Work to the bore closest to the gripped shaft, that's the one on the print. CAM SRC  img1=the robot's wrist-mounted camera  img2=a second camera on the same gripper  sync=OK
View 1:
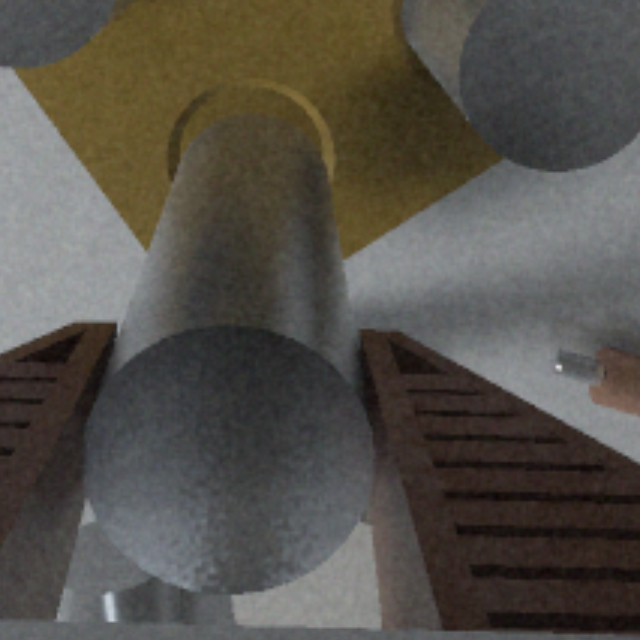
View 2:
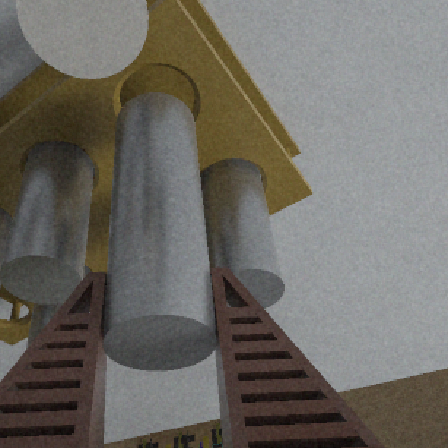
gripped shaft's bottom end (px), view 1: x=252, y=188
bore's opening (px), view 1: x=250, y=160
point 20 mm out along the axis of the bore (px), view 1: x=247, y=196
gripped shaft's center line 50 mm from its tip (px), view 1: x=241, y=319
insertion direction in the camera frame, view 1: [-0.02, -0.18, 0.98]
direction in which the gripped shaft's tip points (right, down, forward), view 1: [-0.02, -0.17, 0.98]
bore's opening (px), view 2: x=157, y=104
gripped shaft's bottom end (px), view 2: x=155, y=127
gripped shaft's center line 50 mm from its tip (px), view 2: x=158, y=246
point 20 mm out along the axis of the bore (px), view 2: x=158, y=141
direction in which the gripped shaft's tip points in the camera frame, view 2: [-0.05, -0.79, 0.62]
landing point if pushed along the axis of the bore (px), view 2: x=155, y=103
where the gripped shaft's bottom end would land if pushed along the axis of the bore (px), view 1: x=254, y=164
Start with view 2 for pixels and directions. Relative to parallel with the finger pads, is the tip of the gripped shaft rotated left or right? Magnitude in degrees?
0°
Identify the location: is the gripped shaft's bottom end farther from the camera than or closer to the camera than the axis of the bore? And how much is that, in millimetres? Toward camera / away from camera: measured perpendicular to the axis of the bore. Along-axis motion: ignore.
closer, 1 mm
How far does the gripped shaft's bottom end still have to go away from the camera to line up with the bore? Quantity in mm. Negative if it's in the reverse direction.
1
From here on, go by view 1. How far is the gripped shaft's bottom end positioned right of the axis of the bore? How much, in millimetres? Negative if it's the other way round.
1
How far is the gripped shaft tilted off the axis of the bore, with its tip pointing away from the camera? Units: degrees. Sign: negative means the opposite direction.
1
